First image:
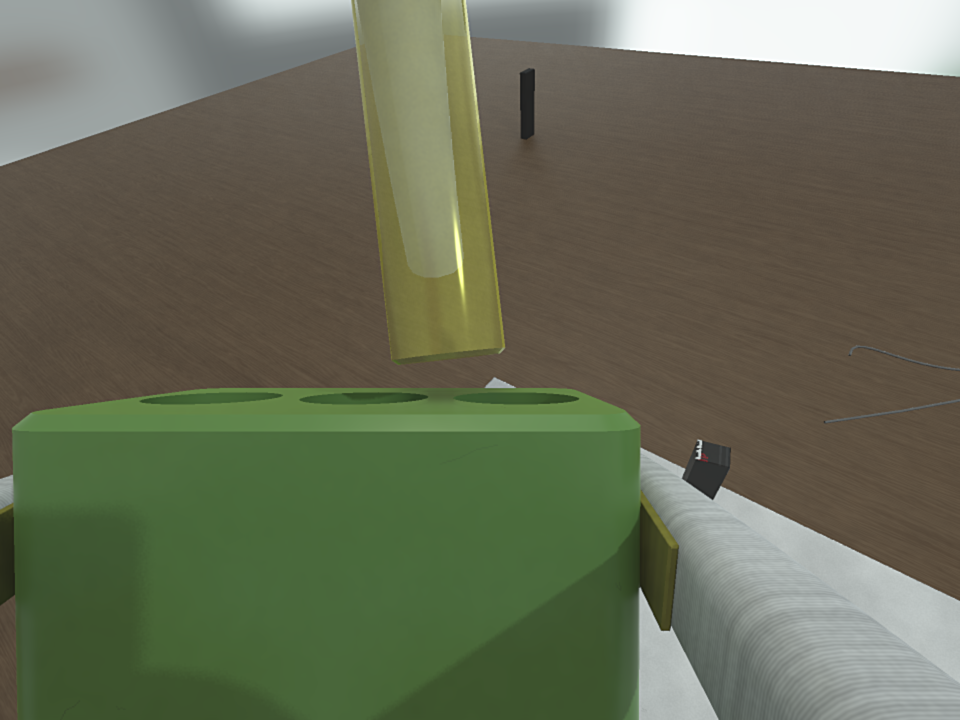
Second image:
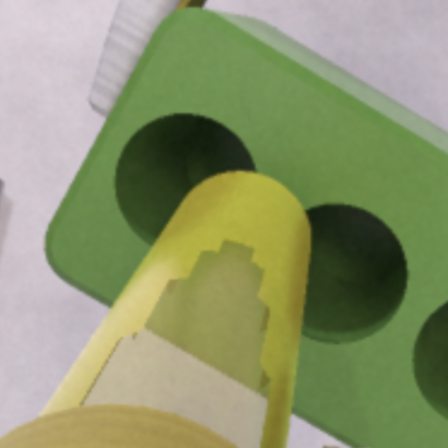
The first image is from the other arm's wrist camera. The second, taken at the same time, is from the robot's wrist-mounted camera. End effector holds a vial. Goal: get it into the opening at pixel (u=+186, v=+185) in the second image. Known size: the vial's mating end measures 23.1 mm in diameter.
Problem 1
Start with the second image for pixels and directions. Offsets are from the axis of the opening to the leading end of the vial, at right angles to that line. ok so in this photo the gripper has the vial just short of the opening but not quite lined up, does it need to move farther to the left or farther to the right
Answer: farther to the left
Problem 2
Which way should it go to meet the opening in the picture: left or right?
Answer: Left
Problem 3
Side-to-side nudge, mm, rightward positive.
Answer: -10.9 mm
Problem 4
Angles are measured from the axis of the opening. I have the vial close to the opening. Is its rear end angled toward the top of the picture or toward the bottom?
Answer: Bottom
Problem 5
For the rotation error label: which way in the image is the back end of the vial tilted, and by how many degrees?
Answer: Right, 5°
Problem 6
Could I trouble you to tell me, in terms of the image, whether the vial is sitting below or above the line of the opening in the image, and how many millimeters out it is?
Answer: Below, 7.9 mm
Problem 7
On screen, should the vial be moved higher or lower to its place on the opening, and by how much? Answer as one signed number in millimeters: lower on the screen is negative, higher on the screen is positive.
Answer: +7.9 mm
